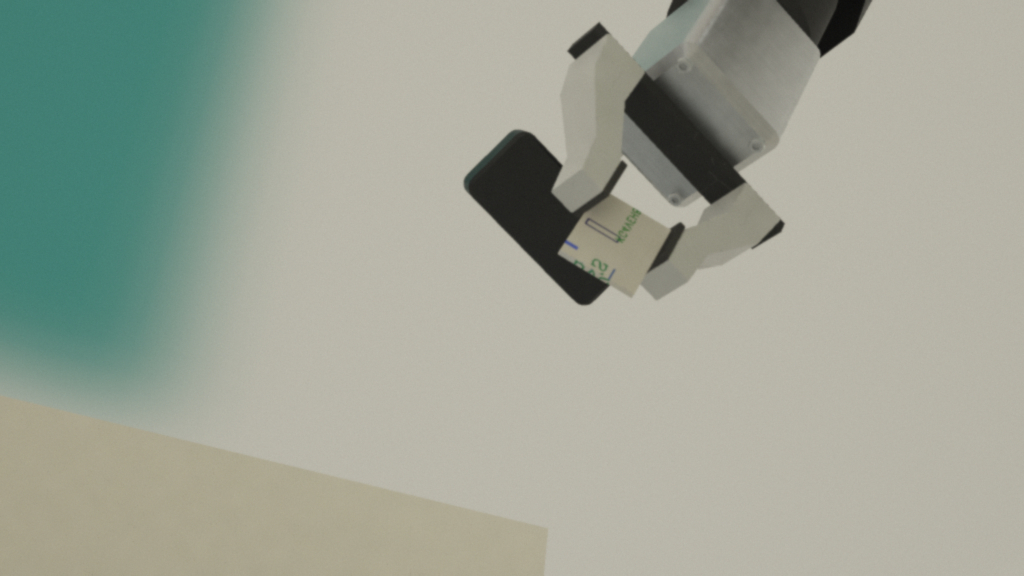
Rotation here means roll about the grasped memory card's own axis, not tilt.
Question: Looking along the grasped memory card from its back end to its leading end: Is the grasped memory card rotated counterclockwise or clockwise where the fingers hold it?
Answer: Clockwise
